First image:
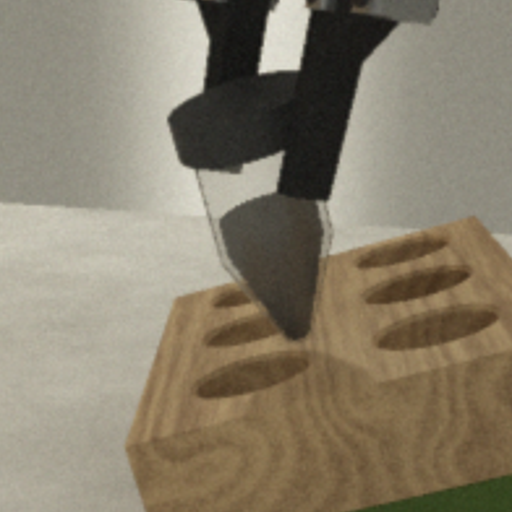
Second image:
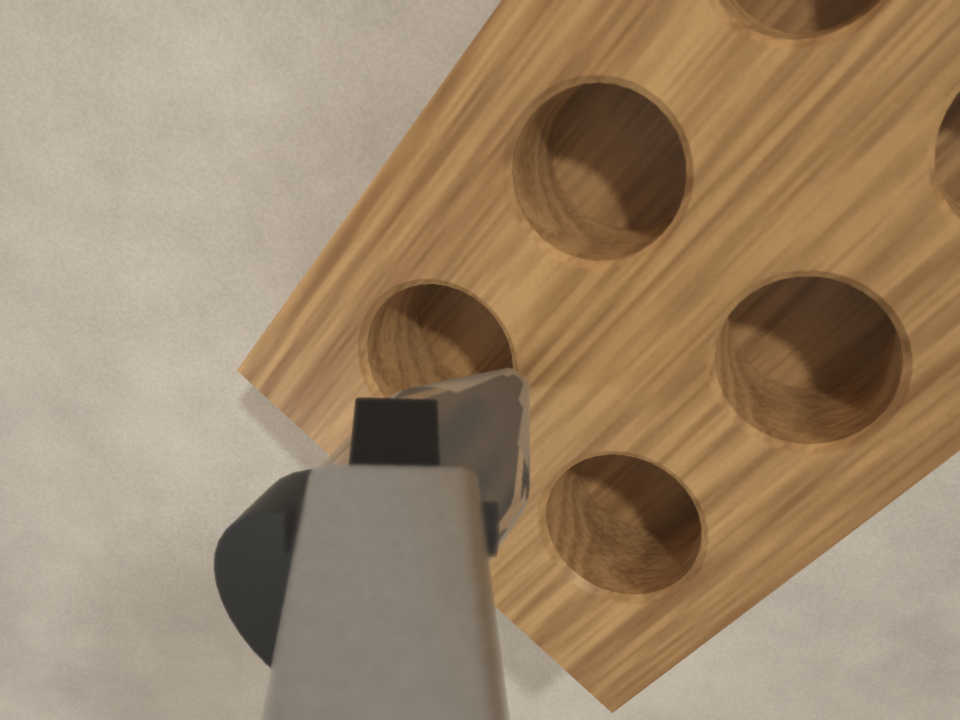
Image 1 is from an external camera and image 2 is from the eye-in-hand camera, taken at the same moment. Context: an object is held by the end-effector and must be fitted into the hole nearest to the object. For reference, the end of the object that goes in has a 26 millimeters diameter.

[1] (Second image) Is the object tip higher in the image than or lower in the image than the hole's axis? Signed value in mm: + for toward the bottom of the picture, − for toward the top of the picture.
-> 1.1

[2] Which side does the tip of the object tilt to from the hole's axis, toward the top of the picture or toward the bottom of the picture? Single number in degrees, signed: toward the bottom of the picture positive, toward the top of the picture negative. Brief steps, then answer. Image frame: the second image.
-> Tip at (511, 385)
20 mm back along its center line: (458, 451)
If it were straight, that would be at (471, 434)
The difference has a component of 20.0 px toward the bottom of the picture
At about 6.11 px/mm, that's 20.0 / 6.11 = 3.3 mm
Its back end leans asin(3.3 / 20) = 9° that way, so its tip points toward the top of the picture
Answer: -9

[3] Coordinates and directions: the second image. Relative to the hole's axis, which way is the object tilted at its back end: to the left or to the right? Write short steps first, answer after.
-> Tip at (511, 385)
20 mm back along its center line: (458, 451)
If it were straight, that would be at (471, 434)
The difference has a component of 14.1 px to the left
At about 6.42 px/mm, that's 14.1 / 6.42 = 2.2 mm
Its back end leans asin(2.2 / 20) = 6° that way, so its tip points to the right
Answer: Left

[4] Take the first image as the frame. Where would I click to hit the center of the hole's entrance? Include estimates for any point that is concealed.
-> (251, 373)

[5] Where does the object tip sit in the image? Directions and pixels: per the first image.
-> (299, 337)

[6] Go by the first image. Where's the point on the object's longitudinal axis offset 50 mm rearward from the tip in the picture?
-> (247, 131)

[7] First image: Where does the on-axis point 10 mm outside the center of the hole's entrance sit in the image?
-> (240, 333)

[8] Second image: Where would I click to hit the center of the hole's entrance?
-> (435, 361)

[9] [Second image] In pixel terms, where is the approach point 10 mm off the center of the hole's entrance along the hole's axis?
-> (413, 382)

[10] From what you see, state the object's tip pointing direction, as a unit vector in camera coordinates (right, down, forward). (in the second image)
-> [0.43, -0.47, 0.77]

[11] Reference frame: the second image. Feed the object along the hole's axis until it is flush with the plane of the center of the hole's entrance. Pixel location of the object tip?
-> (517, 378)

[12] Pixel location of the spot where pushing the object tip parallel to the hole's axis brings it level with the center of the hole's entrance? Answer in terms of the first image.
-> (302, 350)

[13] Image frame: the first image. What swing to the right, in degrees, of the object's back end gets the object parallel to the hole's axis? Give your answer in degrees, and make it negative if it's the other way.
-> 0

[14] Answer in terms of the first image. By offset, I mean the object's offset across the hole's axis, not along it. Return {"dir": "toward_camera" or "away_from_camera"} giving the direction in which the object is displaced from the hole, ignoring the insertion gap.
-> {"dir": "away_from_camera"}
